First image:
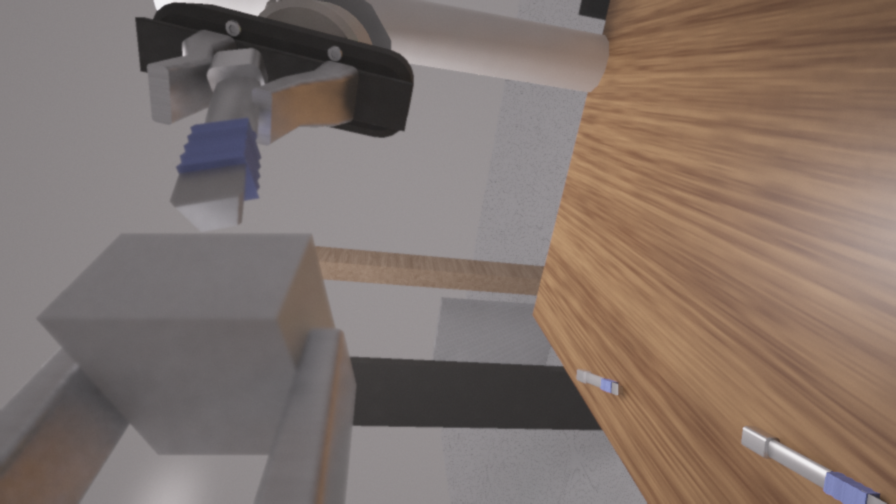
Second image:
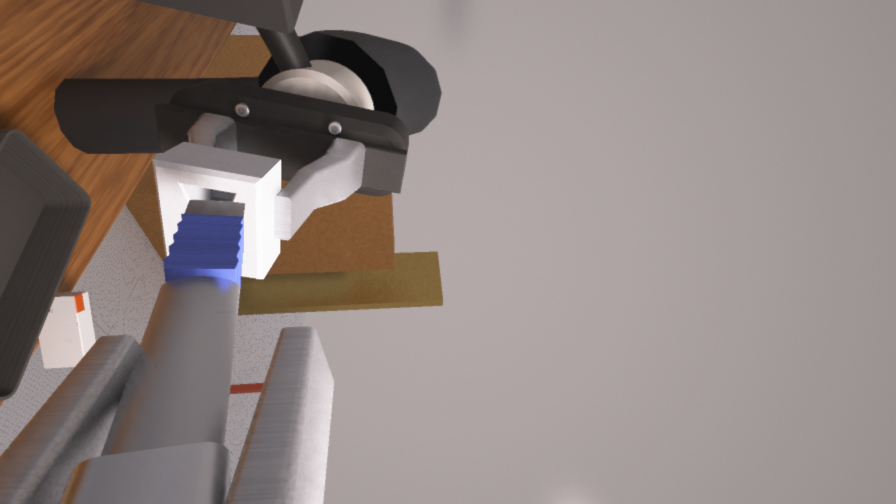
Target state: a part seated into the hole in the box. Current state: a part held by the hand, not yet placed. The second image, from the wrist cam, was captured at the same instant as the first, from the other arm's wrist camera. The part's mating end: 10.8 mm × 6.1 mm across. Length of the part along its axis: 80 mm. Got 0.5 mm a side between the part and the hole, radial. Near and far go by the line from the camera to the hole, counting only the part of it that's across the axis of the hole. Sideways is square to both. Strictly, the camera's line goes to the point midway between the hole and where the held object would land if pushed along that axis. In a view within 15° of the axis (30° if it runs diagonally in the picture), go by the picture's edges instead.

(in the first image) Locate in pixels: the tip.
[213, 215]

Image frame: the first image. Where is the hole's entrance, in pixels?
[238, 274]

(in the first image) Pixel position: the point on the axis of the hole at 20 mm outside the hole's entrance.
[280, 201]

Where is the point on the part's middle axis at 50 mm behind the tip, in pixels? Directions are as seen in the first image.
[234, 104]

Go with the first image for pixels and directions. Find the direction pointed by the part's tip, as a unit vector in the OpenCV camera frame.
[0.30, 0.61, -0.73]

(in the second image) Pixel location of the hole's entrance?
[208, 202]

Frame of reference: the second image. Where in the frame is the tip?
[219, 211]

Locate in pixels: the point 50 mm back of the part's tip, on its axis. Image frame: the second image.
[180, 380]

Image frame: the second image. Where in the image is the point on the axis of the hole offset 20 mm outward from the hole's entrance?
[164, 241]

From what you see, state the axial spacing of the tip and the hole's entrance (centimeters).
1.01 cm

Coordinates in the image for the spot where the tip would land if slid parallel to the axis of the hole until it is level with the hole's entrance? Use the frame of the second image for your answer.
[237, 194]

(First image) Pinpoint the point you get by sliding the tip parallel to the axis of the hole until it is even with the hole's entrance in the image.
[182, 256]

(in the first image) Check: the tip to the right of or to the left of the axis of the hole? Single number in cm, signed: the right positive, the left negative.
-0.74

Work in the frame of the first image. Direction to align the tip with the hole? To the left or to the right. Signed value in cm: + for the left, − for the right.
-0.74

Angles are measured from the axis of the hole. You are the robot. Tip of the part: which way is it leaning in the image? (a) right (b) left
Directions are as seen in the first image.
a

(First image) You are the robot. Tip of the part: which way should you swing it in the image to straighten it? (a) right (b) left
b

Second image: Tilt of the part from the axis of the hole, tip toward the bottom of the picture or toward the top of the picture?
Up

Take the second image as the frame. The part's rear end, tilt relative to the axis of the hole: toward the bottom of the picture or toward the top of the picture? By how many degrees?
Down, 12.8°
